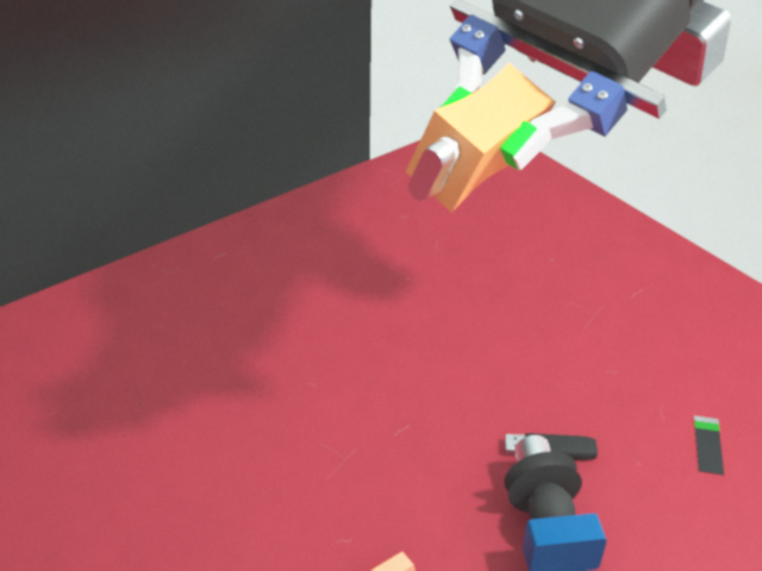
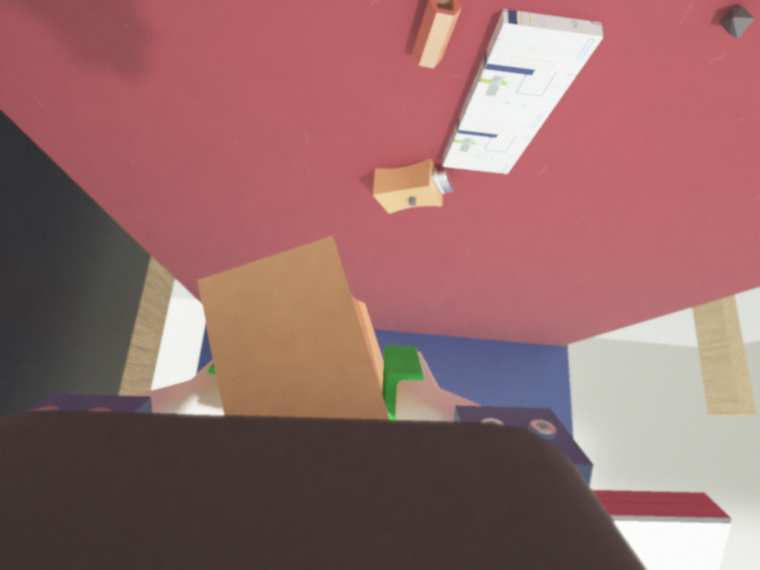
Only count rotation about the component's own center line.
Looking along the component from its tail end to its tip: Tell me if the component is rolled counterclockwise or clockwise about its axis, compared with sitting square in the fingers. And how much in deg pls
Counterclockwise, 19°

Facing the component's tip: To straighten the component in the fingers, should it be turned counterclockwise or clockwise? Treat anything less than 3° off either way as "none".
Counterclockwise

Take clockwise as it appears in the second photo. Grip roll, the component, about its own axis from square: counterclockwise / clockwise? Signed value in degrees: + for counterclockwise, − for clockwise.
19

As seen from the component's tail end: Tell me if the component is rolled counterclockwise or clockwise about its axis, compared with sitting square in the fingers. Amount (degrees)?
Counterclockwise, 19°
